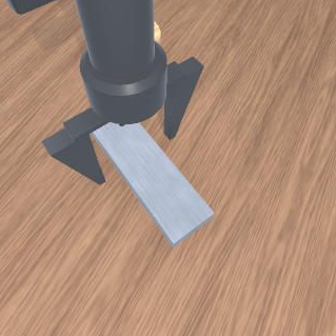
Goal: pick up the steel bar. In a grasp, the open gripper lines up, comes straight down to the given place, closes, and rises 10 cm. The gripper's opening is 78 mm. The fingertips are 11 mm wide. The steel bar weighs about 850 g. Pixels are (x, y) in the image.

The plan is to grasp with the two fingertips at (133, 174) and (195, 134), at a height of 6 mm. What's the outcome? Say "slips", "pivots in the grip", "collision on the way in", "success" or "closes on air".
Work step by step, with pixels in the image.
Way in: a finger hits the steel bar at (129, 165).
Answer: collision on the way in
